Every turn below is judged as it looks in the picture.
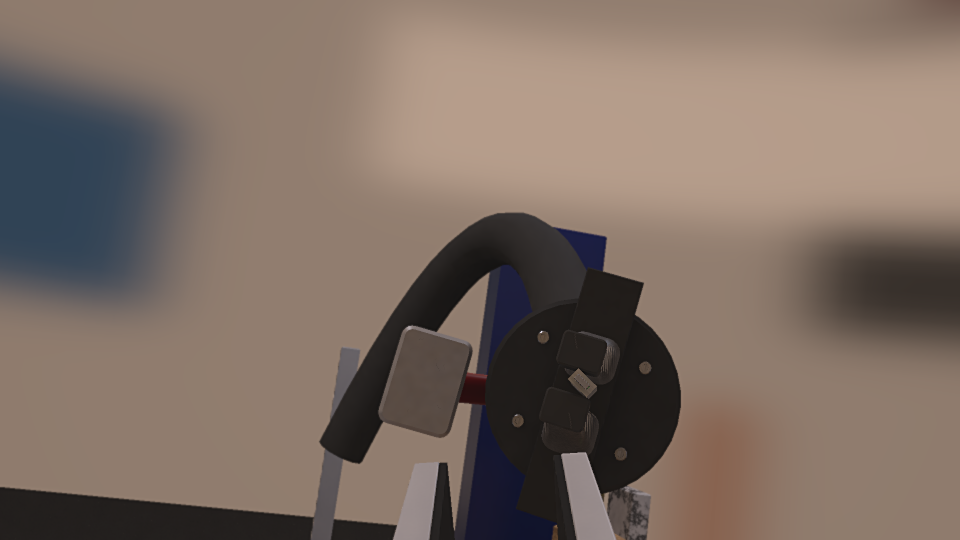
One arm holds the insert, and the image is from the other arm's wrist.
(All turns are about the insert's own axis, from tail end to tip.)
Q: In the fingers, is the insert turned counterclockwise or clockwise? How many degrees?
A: Clockwise, 28°
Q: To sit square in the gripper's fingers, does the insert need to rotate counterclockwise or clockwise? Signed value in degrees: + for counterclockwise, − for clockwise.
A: +28
